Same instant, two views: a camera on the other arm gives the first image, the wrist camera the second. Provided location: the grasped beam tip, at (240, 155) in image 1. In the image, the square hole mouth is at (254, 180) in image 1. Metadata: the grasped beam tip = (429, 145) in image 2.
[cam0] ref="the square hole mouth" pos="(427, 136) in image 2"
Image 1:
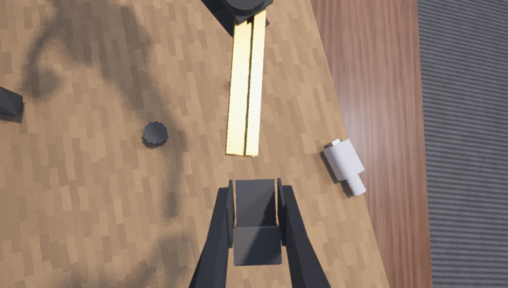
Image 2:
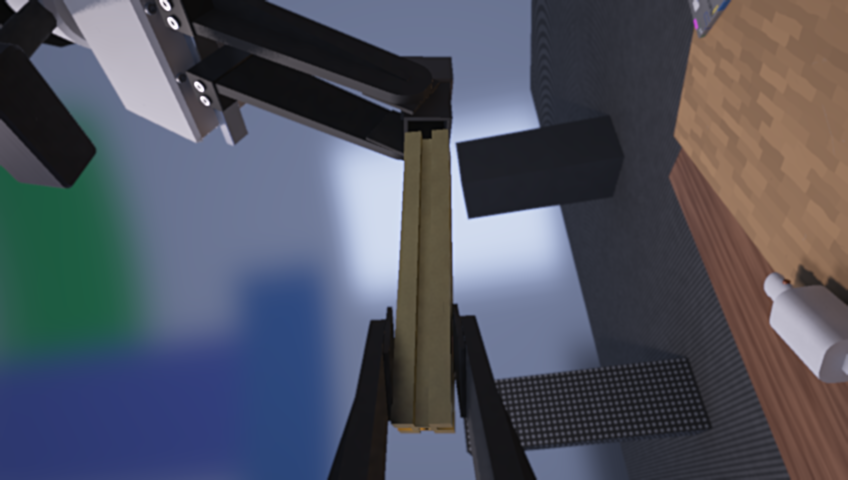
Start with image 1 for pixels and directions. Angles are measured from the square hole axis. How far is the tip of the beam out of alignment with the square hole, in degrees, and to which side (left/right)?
5.3 degrees, left

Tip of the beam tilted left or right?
Left

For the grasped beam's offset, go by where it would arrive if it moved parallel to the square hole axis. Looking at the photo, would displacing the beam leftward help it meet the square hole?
No

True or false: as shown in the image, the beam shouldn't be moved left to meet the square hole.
True

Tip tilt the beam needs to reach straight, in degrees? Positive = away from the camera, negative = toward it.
-2.3°

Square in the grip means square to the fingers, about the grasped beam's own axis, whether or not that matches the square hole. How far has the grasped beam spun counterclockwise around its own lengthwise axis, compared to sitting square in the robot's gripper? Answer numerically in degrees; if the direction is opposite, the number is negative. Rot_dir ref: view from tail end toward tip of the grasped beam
6.7

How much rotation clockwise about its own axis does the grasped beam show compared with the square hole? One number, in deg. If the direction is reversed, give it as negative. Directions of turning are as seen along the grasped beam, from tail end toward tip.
-9.4
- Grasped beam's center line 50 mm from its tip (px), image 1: (246, 60)
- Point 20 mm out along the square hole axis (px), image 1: (253, 140)
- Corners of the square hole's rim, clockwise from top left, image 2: (407, 120), (448, 120), (446, 151), (407, 150)
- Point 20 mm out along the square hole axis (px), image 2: (429, 173)
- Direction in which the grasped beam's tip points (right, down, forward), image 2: [0.02, -0.86, 0.51]
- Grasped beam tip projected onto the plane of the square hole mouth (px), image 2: (428, 122)
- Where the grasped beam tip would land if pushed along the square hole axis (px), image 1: (241, 180)

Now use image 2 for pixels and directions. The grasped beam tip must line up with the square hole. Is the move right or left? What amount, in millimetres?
0 mm
